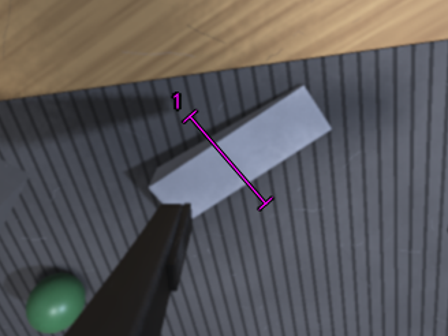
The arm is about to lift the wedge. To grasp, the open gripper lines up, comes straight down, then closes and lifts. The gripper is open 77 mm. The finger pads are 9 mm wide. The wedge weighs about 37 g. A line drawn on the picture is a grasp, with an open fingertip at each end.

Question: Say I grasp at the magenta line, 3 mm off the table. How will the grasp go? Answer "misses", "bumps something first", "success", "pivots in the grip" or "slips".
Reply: success
